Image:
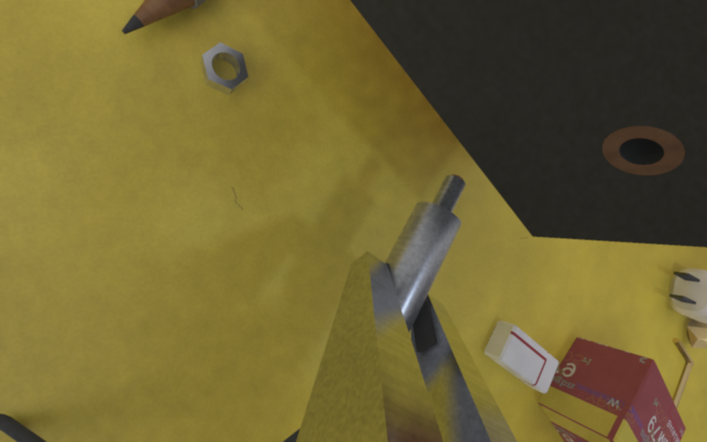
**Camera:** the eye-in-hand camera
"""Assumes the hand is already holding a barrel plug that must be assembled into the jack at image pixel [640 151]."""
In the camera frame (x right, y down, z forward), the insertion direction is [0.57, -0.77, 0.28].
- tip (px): (456, 178)
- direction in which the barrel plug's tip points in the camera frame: [0.48, -0.84, 0.23]
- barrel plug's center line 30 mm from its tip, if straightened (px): (392, 275)
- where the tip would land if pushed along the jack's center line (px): (457, 177)
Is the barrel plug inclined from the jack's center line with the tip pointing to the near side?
yes
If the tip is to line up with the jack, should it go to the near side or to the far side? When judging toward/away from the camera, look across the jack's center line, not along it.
near side
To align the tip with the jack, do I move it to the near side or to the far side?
near side
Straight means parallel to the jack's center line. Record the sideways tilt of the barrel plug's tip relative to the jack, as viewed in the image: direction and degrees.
Left, 5°
